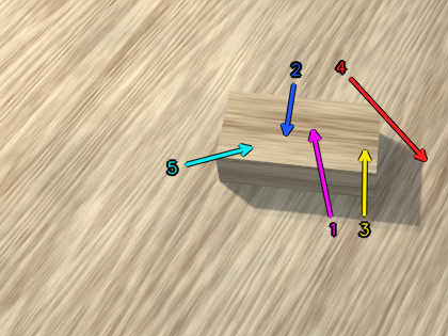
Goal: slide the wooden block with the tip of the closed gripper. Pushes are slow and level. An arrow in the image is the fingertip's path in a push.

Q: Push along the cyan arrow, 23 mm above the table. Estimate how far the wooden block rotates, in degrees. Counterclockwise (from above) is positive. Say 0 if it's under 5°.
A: 0
